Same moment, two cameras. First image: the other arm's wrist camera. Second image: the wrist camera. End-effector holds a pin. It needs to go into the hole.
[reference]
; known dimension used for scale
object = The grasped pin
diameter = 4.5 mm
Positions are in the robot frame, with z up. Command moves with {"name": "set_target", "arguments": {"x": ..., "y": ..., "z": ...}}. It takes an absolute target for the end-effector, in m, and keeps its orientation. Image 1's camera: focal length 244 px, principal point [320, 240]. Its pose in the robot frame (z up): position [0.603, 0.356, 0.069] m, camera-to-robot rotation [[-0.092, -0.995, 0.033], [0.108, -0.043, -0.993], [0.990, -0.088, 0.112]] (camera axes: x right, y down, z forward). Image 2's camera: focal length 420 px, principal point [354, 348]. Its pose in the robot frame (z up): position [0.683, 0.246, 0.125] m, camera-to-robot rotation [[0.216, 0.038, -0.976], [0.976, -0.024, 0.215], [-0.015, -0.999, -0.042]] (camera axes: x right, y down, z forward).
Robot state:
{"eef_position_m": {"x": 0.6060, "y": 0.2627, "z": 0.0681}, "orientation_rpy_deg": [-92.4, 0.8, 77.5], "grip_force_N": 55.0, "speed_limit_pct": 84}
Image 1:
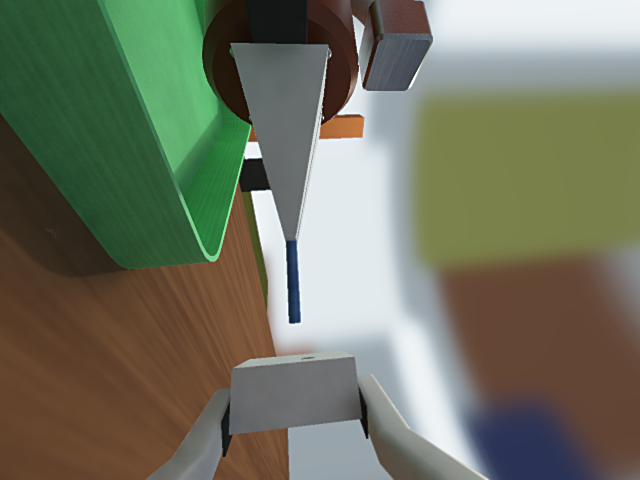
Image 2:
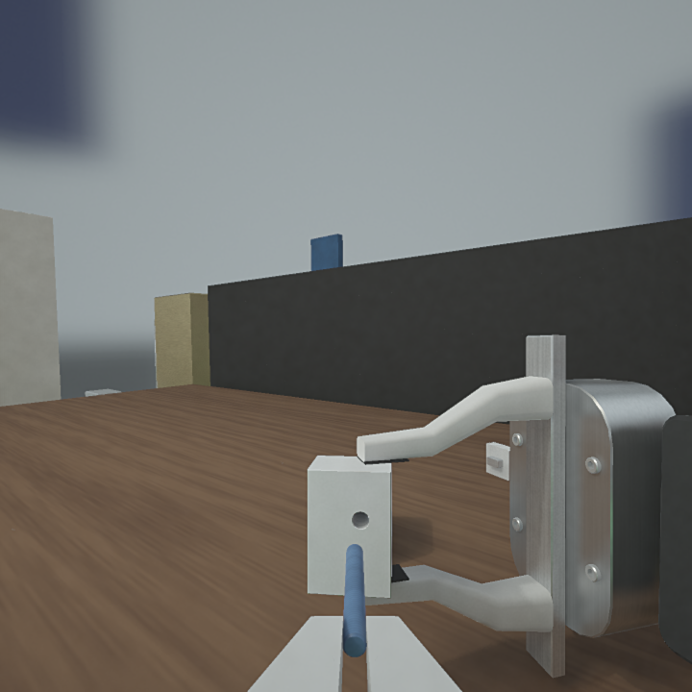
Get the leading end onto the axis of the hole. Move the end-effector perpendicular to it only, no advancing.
{"name": "set_target", "arguments": {"x": 0.6061, "y": 0.2634, "z": 0.0717}}
